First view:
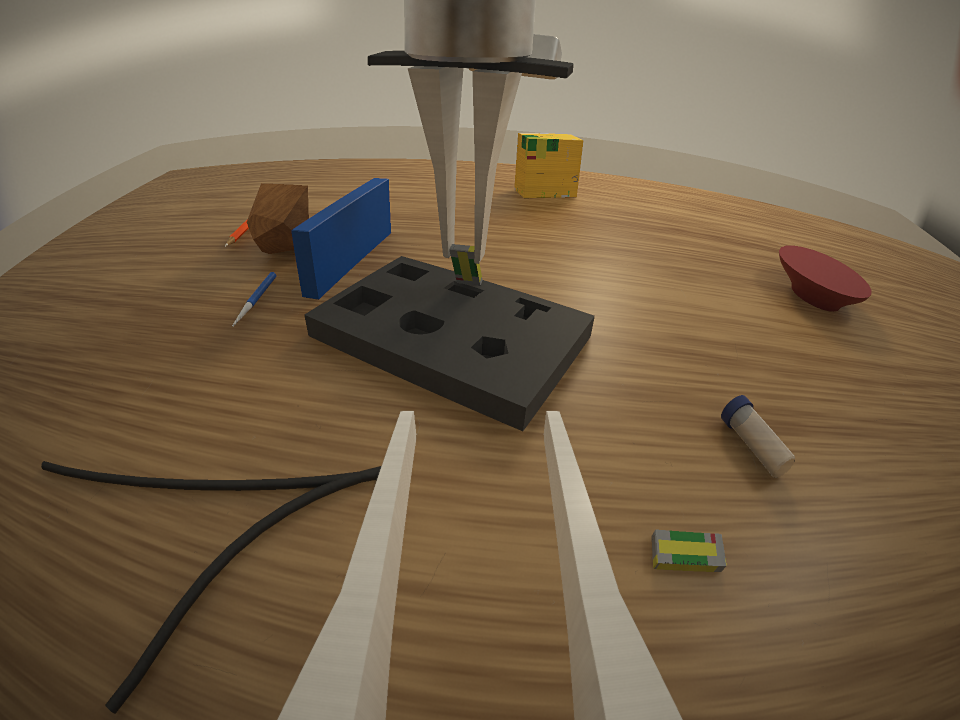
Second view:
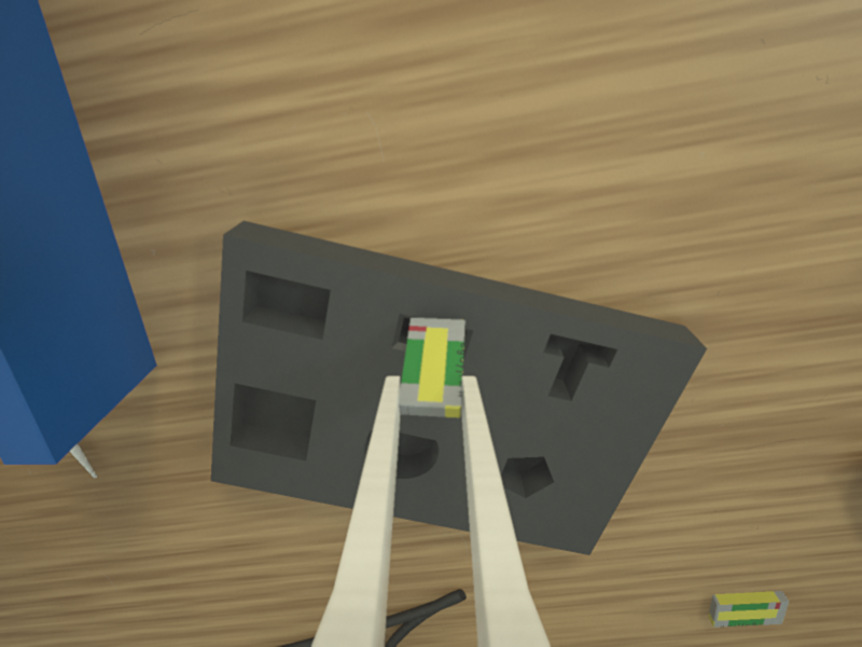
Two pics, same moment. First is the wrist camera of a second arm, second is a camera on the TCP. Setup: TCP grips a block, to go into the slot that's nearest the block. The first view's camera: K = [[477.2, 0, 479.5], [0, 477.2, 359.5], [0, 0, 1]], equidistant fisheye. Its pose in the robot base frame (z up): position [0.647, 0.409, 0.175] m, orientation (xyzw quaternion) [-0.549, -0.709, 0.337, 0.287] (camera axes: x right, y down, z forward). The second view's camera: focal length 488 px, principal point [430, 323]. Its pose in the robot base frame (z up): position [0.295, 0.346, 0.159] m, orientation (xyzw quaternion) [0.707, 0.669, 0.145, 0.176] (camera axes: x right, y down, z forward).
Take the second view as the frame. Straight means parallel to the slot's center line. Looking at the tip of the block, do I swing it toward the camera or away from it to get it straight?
Away
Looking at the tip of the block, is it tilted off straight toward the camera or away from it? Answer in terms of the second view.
Toward
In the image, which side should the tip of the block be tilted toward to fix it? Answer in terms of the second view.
Left
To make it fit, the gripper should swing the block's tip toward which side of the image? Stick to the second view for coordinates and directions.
Left
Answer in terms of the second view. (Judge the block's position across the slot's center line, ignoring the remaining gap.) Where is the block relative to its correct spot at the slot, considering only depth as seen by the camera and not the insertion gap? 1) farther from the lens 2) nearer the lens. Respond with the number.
2
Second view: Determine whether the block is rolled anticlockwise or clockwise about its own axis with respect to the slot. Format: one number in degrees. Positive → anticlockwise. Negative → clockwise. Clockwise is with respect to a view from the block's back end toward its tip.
14
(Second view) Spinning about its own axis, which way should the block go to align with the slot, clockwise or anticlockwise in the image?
It should go clockwise.
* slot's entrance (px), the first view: [463, 289]
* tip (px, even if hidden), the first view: [469, 282]
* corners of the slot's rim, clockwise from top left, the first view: [446, 287], [454, 282], [480, 290], [473, 296]
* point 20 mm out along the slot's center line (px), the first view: [464, 262]
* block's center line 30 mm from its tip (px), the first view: [463, 250]
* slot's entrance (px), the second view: [432, 339]
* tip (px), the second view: [438, 323]
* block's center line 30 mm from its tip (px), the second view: [430, 402]
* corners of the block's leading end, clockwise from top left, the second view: [412, 317], [463, 320], [462, 329], [413, 327]
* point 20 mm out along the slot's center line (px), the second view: [430, 371]
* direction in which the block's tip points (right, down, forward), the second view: [0.08, -0.73, 0.68]
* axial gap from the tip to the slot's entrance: 2 mm
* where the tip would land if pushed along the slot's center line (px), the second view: [438, 320]
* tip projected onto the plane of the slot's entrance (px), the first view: [469, 285]
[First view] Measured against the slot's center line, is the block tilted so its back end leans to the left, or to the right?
left
